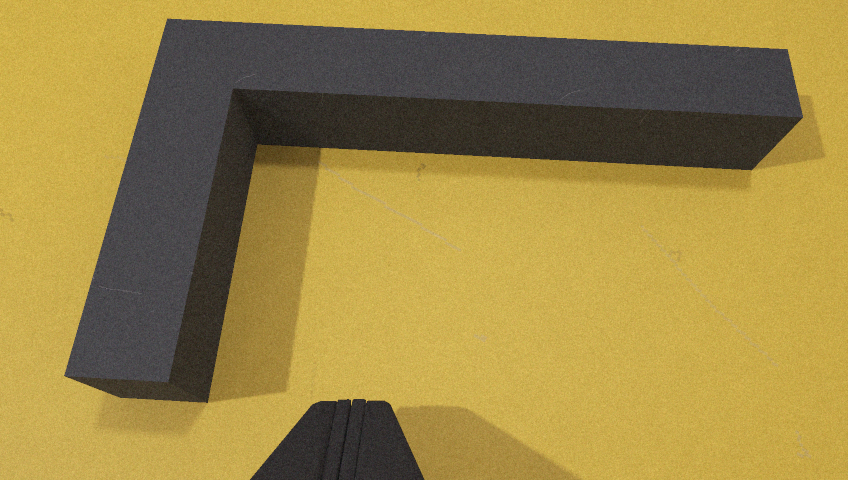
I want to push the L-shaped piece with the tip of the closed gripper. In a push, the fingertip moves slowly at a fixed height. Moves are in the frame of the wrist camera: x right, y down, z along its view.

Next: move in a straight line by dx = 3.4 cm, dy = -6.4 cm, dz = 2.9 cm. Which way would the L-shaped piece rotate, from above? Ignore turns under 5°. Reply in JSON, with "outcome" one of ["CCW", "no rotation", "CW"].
{"outcome": "CCW"}

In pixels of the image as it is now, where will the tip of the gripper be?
(536, 52)

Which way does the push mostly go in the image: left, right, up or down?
up

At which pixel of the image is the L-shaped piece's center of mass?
(386, 138)
